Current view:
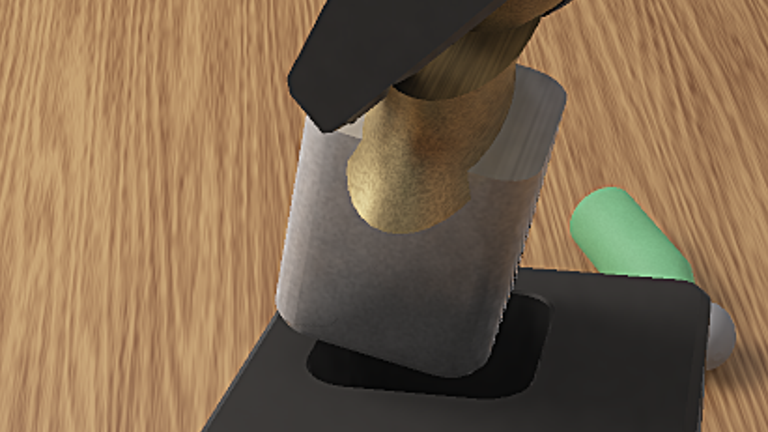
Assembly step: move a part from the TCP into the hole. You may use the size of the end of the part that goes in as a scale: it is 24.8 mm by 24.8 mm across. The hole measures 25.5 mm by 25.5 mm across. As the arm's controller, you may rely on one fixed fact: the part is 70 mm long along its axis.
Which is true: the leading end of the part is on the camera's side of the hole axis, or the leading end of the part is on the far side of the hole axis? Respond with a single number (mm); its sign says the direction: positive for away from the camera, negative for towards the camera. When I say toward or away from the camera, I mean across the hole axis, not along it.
2.1
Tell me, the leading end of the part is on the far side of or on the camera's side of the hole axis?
Far side
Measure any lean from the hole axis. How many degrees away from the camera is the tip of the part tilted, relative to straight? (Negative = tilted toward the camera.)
10°
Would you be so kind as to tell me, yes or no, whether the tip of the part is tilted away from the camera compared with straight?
Yes
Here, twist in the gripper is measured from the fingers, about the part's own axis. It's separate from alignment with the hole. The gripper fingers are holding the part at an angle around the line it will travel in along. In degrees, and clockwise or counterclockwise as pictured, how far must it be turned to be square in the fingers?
21 degrees, clockwise
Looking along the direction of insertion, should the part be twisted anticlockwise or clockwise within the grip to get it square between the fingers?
clockwise
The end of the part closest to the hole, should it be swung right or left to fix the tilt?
It should be swung right.
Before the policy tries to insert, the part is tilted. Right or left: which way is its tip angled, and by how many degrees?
Left, 12 degrees
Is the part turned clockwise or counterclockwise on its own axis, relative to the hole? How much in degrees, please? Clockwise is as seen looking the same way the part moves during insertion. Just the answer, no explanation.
Clockwise, 1°
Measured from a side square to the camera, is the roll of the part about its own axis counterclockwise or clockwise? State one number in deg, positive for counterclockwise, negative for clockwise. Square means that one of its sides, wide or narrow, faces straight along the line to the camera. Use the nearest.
-7
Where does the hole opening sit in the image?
[434, 335]
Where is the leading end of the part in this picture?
[397, 296]
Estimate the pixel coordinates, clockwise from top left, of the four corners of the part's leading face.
[329, 215], [513, 271], [473, 387], [268, 324]
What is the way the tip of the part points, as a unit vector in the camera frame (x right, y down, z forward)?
[-0.22, 0.76, 0.61]
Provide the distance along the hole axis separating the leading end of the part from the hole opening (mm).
4.1 mm
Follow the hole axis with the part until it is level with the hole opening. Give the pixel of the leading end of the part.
[398, 327]
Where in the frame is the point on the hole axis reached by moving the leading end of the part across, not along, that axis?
[433, 304]
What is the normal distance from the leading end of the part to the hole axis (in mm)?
4.7 mm
